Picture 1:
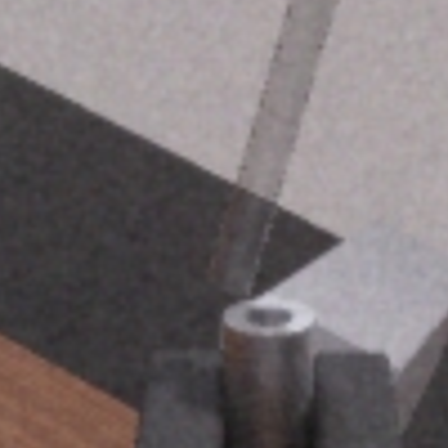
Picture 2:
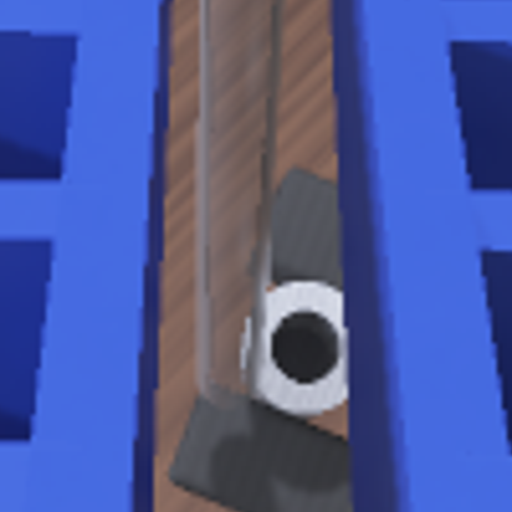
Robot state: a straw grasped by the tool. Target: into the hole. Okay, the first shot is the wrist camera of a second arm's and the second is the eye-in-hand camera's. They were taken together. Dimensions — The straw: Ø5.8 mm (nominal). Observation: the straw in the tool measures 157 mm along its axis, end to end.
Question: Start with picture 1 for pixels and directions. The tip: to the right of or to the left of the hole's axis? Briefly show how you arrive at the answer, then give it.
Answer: Tip at (228, 285), hole at (268, 316)
Gap along the axis ≈ 1.9 mm
Pushed straight in, it lands at (228, 299)
Its miss has a component of 40.0 px left
Scale that way ≈ 7.93 px/mm
Offset = 40.0 / 7.93 = 5.0 mm
=> left

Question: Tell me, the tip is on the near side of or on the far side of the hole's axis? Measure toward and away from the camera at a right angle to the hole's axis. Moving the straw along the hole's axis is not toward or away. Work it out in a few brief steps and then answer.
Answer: Tip at (228, 285), hole at (268, 316)
Gap along the axis ≈ 1.9 mm
Pushed straight in, it lands at (228, 299)
Its miss has a component of 17.0 px to the far side
Scale that way ≈ 3.1 px/mm
Offset = 17.0 / 3.1 = 5.5 mm
=> far side

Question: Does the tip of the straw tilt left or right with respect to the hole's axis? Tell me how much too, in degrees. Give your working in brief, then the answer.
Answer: Tip at (228, 285)
30 mm back along its center line: (295, 60)
If it were straight, that would be at (226, 55)
The difference has a component of 69.7 px right
At about 8.18 px/mm, that's 69.7 / 8.18 = 8.5 mm
Its tail end leans asin(8.5 / 30) = 16° that way, so its tip points left
=> left, 16°

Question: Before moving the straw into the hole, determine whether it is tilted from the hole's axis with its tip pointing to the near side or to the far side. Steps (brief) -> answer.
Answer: If it were straight, the straw would be seen about 68° from end-on
It's seen about 74° from end-on
Its tail end leans 74 - 68 = 6° to the far side, so its tip points to the near side
=> near side
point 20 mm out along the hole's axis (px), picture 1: (268, 162)
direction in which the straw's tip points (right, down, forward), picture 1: [-0.28, 0.94, 0.20]
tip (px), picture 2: (229, 377)
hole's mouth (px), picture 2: (305, 346)
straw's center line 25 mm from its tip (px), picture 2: (232, 273)
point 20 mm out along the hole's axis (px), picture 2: (311, 336)
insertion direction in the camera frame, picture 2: [0.03, 0.32, 0.95]
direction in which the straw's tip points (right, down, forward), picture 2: [0.01, 0.59, 0.81]
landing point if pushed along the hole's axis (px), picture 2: (229, 378)
